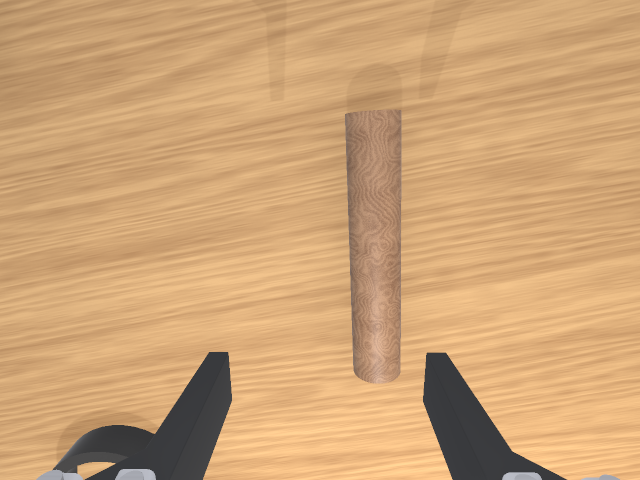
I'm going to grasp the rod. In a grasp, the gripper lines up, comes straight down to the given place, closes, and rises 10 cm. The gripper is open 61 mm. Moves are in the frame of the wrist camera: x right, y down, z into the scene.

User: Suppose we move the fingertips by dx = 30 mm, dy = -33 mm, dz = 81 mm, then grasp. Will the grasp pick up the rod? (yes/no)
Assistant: no
